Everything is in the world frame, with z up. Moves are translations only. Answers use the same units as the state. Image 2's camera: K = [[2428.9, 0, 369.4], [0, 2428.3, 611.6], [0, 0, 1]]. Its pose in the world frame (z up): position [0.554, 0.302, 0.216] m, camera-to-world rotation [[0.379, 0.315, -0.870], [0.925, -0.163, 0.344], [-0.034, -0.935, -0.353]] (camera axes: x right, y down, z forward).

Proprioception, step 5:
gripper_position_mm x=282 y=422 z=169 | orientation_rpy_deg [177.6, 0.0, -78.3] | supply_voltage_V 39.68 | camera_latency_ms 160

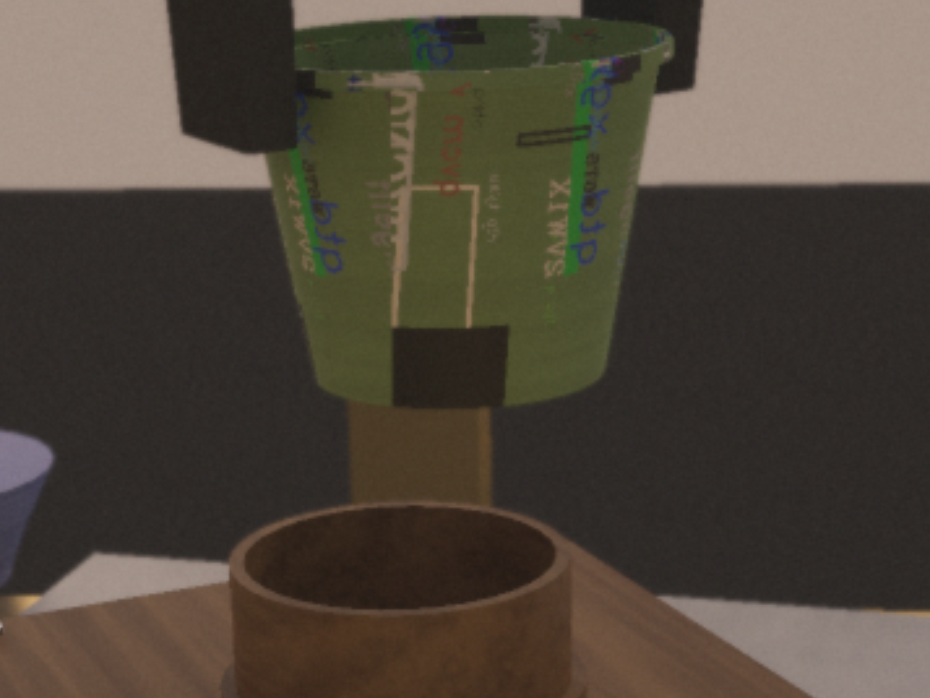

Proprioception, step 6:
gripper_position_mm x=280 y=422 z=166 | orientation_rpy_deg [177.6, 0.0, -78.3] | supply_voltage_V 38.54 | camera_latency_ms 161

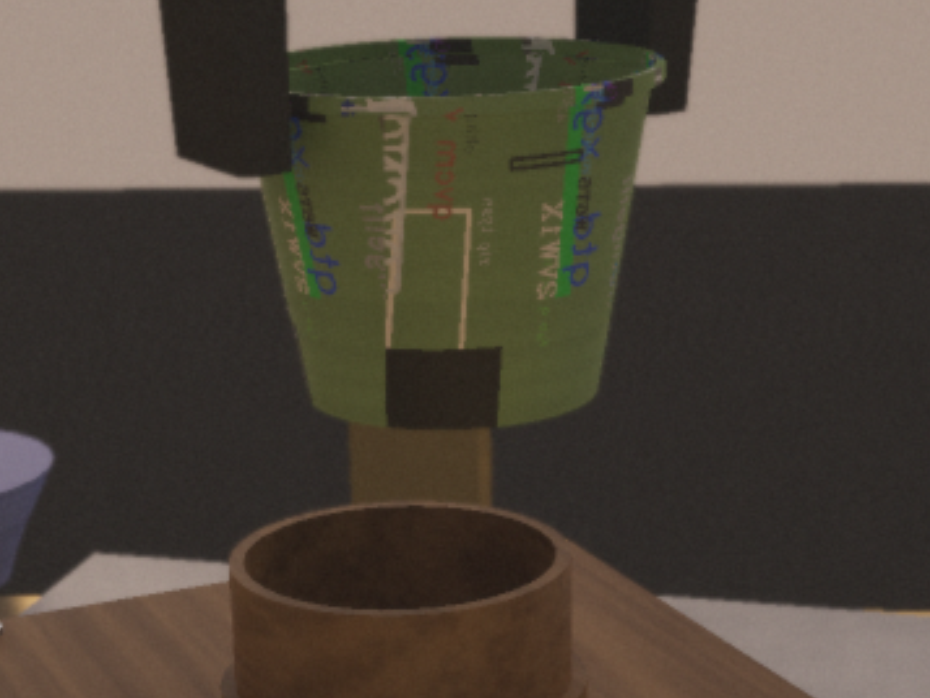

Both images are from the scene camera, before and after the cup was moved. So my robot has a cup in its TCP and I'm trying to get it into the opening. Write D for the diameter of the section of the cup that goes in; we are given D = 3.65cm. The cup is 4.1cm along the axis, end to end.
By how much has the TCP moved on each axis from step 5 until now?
x=-2 y=0 z=-3
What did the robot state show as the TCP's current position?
x=280 y=422 z=166
